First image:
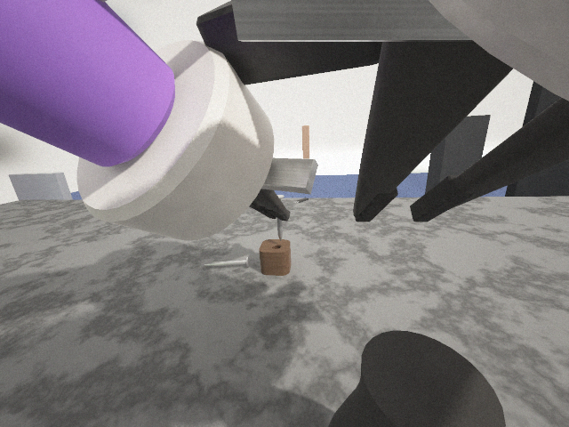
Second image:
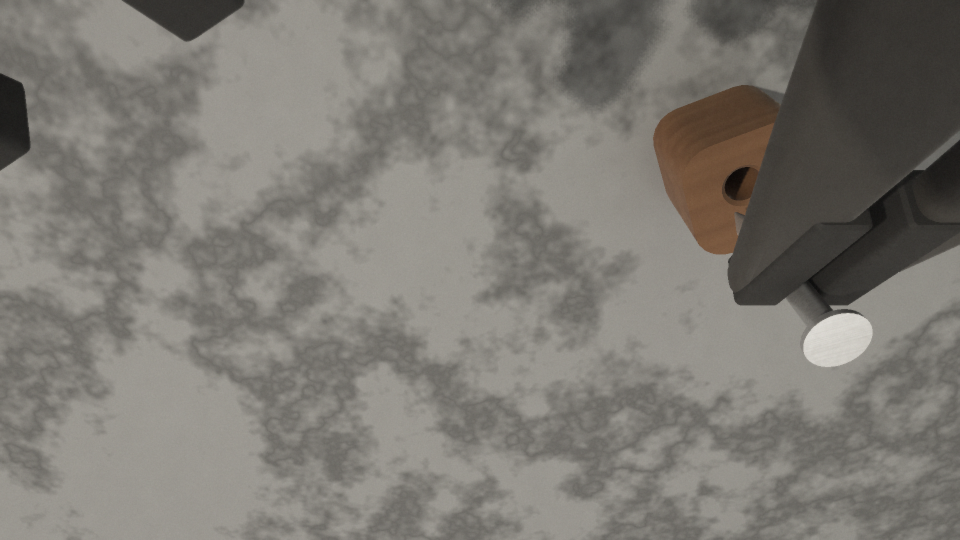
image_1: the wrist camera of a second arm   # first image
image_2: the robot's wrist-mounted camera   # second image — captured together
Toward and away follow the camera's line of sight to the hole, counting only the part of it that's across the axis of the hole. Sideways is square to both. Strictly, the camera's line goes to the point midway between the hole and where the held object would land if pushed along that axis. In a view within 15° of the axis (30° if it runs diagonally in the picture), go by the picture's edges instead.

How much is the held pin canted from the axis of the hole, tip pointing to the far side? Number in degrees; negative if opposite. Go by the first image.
1.1

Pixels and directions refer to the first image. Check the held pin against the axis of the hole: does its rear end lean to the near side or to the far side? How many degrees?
Near side, 1.1°

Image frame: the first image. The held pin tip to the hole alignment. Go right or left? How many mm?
Left, 4.1 mm

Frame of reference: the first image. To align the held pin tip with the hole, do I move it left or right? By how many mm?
Left, 4.1 mm

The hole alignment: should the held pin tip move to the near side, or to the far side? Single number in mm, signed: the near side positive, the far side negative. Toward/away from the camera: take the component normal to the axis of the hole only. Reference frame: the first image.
2.1

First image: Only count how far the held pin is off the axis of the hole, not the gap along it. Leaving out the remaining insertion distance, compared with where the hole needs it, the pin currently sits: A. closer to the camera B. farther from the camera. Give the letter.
B
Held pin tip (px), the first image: (280, 241)
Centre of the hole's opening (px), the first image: (276, 246)
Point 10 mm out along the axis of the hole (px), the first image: (275, 235)
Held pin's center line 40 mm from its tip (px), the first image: (278, 196)
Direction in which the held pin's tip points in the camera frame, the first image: [0.05, 0.95, 0.32]
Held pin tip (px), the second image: (735, 213)
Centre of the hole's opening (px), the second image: (744, 185)
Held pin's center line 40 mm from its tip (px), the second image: (835, 338)
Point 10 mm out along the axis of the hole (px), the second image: (765, 208)
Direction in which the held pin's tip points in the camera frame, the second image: [-0.02, -0.52, 0.85]
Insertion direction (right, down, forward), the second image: [-0.03, -0.53, 0.85]
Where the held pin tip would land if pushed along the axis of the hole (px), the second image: (728, 204)
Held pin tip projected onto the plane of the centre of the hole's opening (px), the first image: (280, 245)

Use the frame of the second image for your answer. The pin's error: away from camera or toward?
Away from the camera.

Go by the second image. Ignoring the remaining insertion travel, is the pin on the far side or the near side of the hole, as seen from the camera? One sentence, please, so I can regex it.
It is on the far side.
